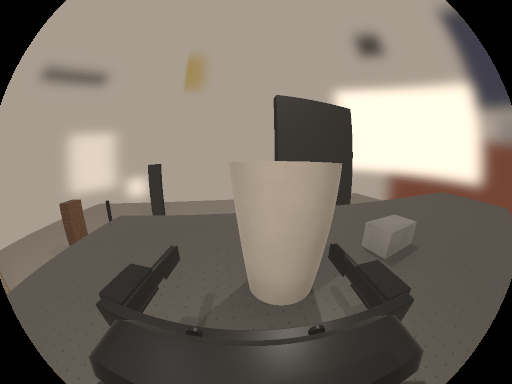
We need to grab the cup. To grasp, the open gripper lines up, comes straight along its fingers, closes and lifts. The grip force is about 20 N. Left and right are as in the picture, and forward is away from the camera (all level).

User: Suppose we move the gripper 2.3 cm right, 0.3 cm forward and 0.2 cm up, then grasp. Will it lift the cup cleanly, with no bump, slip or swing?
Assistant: No

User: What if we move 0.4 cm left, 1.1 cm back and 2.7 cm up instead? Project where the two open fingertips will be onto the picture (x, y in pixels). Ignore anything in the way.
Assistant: (157, 219) and (335, 217)

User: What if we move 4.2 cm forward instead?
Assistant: (198, 229) and (310, 228)

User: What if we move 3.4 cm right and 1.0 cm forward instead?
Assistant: (230, 248) and (361, 239)

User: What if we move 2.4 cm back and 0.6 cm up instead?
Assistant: (159, 264) and (347, 262)

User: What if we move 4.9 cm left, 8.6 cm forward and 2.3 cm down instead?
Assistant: (175, 231) and (256, 233)

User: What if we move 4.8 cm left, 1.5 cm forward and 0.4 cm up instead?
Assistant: (136, 233) and (257, 239)

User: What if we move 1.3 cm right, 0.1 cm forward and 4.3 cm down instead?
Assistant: (207, 300) and (333, 293)
